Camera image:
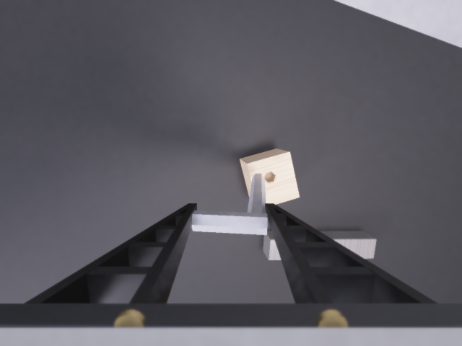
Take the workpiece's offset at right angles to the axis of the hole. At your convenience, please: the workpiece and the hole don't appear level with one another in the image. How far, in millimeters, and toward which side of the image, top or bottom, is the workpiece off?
Toward the top, 2.7 mm

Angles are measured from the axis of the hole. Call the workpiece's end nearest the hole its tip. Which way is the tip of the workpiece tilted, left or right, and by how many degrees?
Right, 15 degrees

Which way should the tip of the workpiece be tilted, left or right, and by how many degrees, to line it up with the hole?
Left, 15 degrees

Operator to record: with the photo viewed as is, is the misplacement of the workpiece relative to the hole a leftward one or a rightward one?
Leftward

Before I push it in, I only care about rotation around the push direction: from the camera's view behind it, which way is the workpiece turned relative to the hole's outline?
Clockwise

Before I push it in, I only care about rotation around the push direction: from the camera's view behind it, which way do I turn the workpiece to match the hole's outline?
Counterclockwise

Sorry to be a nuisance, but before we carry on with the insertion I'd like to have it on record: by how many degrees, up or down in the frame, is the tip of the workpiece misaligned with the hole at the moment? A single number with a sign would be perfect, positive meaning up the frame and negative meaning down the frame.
+4°
